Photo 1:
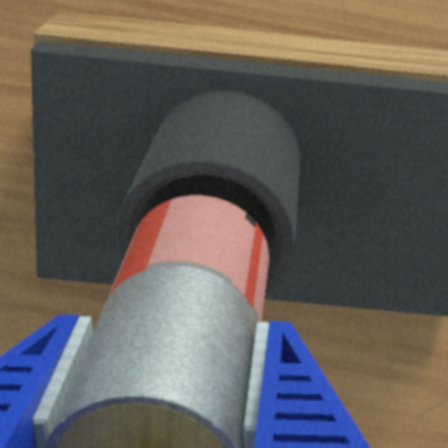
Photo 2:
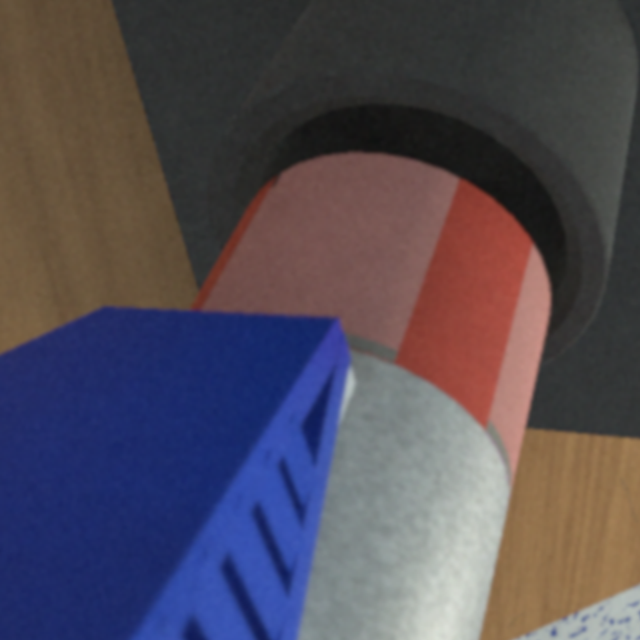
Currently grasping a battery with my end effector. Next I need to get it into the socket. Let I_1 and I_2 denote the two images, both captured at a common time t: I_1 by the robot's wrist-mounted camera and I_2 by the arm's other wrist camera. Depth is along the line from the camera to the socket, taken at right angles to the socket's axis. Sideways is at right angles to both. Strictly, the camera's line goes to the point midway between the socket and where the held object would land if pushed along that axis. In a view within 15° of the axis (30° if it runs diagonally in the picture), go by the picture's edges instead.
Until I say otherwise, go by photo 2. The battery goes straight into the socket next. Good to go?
Yes. It's lined up and straight, so guide it straight in.
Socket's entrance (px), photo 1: (205, 240)
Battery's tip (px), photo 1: (200, 254)
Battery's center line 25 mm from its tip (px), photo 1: (181, 325)
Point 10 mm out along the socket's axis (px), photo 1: (199, 264)
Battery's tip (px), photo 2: (398, 281)
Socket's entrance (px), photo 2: (411, 249)
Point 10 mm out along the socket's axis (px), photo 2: (390, 307)
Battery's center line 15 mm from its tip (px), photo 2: (361, 378)
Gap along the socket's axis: 6 mm
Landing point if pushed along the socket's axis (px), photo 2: (411, 247)
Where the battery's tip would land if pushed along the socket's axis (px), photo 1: (204, 240)

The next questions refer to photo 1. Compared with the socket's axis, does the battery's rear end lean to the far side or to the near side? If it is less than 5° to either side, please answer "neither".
neither

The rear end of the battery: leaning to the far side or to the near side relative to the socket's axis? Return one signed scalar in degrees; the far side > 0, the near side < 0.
0
